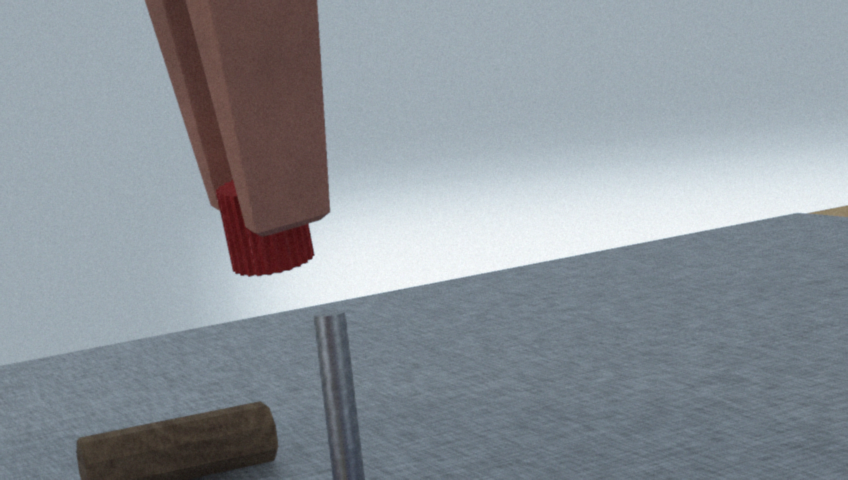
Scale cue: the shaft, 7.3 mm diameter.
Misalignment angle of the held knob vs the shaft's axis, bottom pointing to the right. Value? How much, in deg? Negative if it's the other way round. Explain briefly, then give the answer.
Bottom at [273, 261]
10 mm back along its center line: [265, 219]
If it were straight, that would be at [268, 217]
The difference has a component of 3.2 px to the left
At about 4.53 px/mm, that's 3.2 / 4.53 = 0.7 mm
Its tail end leans asin(0.7 / 10) = 4° that way, so its bottom points to the right
Final answer: 4
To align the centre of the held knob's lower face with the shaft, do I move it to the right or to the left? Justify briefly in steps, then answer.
Bottom at [273, 261], shaft at [329, 312]
Gap along the axis ≈ 13.1 mm
Pushed straight on, it lands at [280, 319]
Its miss has a component of 48.8 px to the left
Scale that way ≈ 4.46 px/mm
Offset = 48.8 / 4.46 = 10.9 mm
Final answer: right
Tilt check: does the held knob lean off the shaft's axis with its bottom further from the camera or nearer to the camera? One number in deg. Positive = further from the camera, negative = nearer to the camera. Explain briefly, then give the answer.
If it were straight, the held knob would be seen about 82° from end-on
It's seen about 73° from end-on
Its tail end leans 82 - 73 = 9° nearer to the camera, so its bottom points further from the camera
Final answer: 9
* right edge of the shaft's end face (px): [345, 310]
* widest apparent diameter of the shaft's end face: 32 px
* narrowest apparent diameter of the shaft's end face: 6 px
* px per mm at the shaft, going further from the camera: 0.8
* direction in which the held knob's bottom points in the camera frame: [0.16, 0.94, 0.30]
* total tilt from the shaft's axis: 10°
